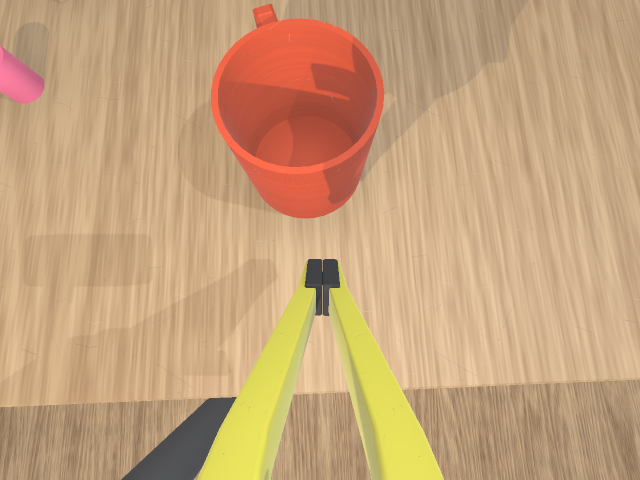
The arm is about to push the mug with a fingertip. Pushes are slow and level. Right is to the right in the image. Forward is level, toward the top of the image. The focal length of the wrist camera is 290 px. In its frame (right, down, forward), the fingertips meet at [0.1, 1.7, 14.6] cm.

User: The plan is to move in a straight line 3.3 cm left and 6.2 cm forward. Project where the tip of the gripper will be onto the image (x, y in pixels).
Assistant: [261, 158]

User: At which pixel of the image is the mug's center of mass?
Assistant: [300, 134]

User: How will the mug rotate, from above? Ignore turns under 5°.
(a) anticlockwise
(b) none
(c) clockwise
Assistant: c
